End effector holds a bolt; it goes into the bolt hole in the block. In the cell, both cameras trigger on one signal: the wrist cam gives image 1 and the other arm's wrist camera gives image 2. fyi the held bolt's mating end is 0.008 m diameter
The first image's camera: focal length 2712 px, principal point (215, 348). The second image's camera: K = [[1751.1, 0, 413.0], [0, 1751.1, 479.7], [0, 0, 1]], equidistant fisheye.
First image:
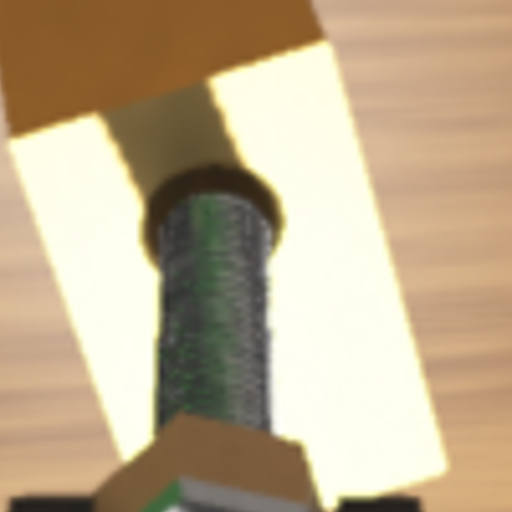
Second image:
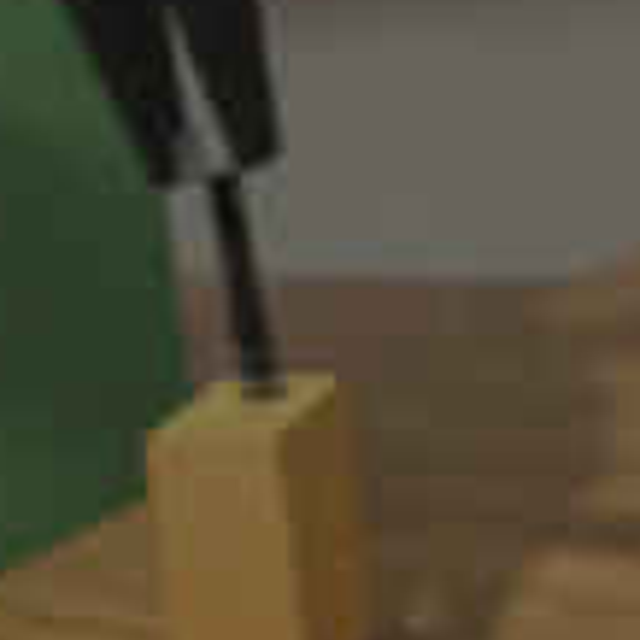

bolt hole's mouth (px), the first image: (212, 227)
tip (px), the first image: (215, 242)
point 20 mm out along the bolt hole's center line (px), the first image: (258, 385)
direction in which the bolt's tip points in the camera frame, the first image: [0.00, -0.47, 0.88]
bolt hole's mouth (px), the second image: (262, 393)
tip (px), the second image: (260, 382)
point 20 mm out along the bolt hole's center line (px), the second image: (249, 279)
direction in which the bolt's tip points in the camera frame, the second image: [0.18, 0.97, 0.15]
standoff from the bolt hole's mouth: 2.0 mm
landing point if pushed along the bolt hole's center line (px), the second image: (262, 393)
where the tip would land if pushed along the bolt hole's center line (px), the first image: (210, 227)
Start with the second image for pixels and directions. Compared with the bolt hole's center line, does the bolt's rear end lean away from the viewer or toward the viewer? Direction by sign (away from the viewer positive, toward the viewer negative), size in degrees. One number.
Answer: 9
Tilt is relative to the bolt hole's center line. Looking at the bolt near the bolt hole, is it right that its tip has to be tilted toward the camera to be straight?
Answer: No
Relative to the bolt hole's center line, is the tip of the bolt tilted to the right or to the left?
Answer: right
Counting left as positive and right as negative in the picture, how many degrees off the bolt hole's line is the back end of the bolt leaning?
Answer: 4°
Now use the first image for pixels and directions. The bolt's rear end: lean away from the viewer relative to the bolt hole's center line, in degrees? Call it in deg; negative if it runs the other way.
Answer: -7
